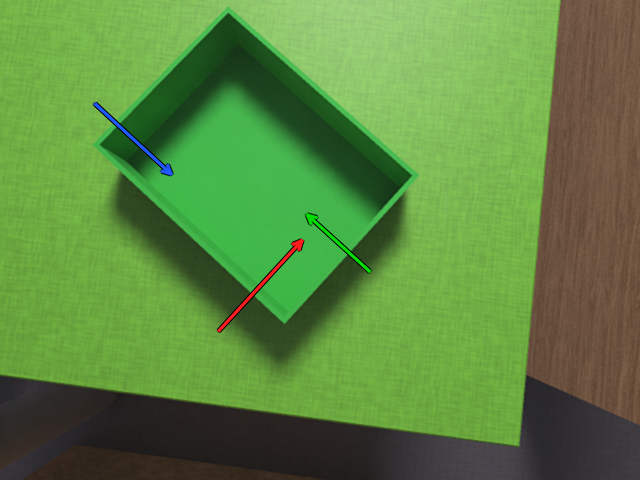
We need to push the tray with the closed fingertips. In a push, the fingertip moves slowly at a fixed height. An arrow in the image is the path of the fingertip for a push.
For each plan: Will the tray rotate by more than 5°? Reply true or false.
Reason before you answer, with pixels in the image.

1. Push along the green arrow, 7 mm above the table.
Center of mass: (261, 171)
Path: (369, 271) to (307, 215)
The line of the push goes through the center of mass.
That leaves almost no lever to turn it.
Answer: false
